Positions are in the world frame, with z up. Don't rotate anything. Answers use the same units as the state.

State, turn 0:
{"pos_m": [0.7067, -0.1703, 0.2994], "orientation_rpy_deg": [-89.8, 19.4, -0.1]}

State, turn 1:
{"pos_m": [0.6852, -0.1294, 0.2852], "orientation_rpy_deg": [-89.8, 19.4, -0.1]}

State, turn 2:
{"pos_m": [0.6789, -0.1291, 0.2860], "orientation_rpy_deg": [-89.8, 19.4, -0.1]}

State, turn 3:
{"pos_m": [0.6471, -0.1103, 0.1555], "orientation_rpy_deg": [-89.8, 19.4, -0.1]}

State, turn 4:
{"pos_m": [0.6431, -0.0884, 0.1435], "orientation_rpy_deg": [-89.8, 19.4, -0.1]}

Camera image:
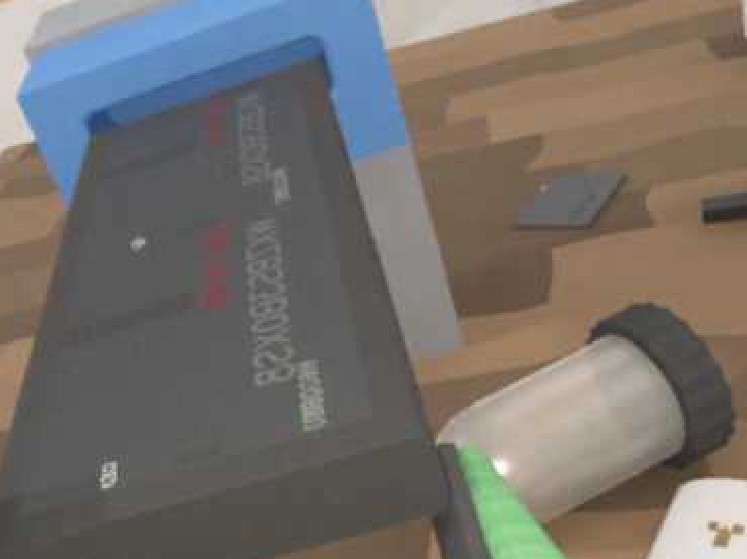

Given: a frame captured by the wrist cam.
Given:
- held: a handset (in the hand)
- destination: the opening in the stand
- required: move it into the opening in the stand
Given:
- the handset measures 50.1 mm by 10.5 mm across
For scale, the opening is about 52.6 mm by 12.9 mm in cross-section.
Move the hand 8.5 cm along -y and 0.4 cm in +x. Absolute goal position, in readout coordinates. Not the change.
[0.6471, -0.1734, 0.1435]
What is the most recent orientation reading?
[-89.8, 19.4, -0.1]
